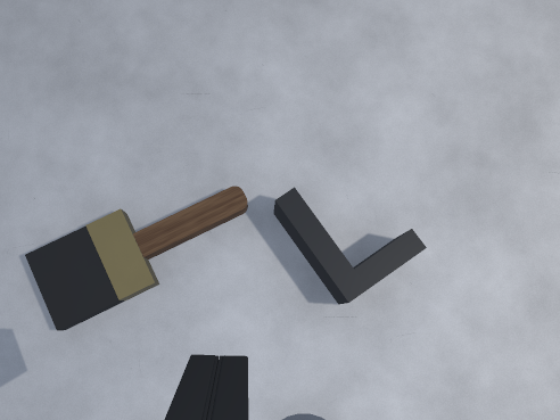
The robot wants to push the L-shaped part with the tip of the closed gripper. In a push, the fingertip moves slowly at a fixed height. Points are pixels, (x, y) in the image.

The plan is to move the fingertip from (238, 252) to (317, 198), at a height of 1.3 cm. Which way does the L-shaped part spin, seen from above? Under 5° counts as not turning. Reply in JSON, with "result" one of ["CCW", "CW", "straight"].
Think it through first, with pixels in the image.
In the image, it goes mostly right.
The center of mass is at (341, 253).
The push's line passes above the center of mass.
Pushing right, above the center of mass, turns it clockwise.
Answer: {"result": "CW"}
